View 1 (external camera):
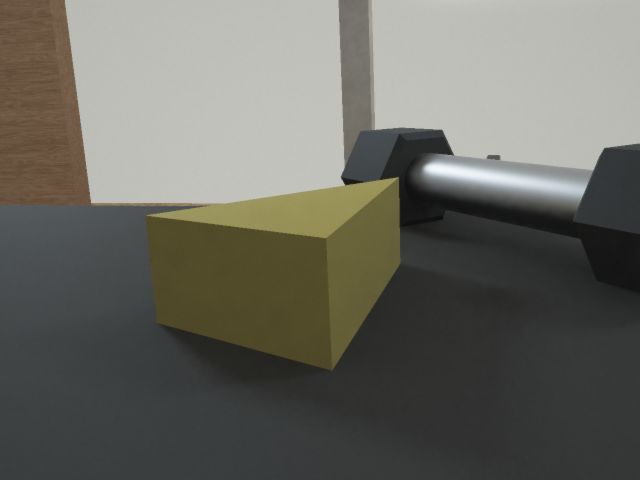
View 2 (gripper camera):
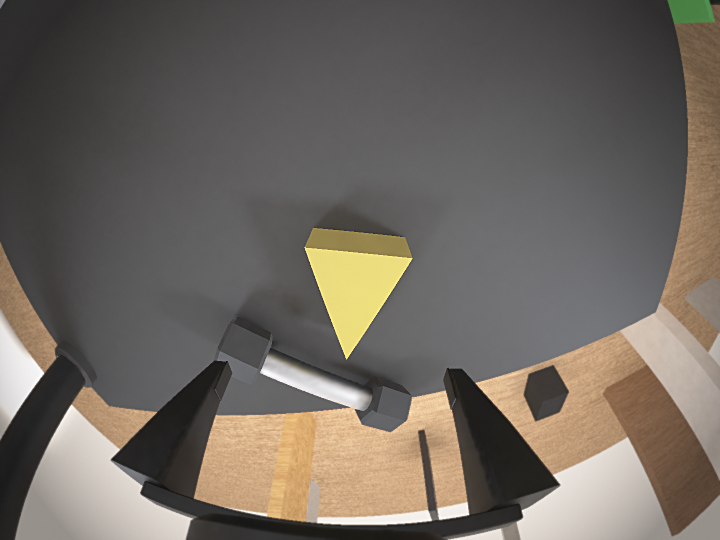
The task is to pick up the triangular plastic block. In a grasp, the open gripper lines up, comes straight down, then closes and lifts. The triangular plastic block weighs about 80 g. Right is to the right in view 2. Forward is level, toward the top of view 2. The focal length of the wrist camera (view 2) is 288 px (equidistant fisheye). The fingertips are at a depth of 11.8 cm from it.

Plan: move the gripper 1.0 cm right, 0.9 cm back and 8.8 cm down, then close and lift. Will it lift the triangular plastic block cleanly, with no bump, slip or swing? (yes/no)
yes

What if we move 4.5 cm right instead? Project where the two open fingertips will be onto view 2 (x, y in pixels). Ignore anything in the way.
(325, 373) and (529, 364)

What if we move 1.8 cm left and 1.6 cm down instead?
(210, 340) and (401, 349)

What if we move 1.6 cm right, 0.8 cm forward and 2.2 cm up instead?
(243, 398) and (498, 398)

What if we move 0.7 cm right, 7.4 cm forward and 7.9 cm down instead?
(268, 166) and (439, 168)
